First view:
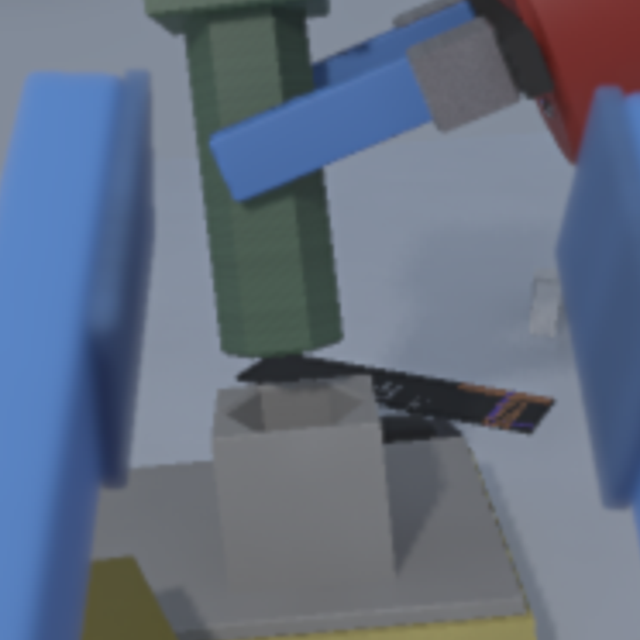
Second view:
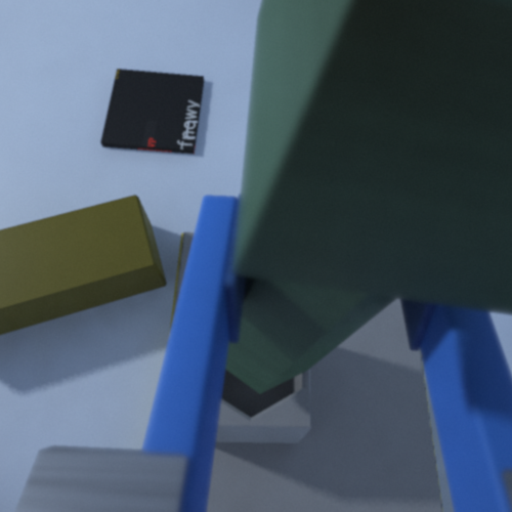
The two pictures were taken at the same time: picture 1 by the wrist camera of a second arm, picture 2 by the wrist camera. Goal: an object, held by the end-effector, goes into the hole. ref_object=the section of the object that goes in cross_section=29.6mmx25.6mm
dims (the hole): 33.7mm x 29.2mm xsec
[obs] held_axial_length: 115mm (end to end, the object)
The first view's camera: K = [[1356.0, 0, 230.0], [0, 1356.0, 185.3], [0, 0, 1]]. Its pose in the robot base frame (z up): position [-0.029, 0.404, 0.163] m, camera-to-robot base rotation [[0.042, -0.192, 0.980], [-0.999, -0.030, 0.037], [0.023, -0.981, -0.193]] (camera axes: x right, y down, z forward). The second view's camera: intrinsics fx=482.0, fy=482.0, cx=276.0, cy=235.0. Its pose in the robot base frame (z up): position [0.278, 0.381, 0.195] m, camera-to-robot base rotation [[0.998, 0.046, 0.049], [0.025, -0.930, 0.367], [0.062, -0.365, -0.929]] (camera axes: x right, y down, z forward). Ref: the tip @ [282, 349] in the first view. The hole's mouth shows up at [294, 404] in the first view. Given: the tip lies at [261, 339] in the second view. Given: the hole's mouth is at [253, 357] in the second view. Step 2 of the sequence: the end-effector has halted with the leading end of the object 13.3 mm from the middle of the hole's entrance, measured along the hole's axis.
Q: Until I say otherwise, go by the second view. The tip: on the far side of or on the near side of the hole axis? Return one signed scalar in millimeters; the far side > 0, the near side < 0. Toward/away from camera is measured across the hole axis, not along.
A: +1.5
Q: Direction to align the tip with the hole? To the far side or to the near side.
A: Near side
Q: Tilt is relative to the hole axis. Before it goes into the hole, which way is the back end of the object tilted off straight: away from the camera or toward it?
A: The back end is tilted 2° away from the camera.
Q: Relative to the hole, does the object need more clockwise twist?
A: No.
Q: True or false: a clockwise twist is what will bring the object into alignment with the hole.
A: False
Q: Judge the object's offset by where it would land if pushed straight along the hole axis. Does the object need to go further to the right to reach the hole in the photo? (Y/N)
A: N
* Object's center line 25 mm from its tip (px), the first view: [270, 245]
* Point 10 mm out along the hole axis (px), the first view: [289, 365]
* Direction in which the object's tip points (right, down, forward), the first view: [0.12, 0.99, 0.00]
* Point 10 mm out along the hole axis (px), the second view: [253, 347]
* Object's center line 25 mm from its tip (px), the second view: [286, 306]
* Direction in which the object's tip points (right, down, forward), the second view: [-0.25, 0.48, 0.84]
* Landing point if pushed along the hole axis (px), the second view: [260, 352]
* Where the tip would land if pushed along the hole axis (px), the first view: [288, 402]
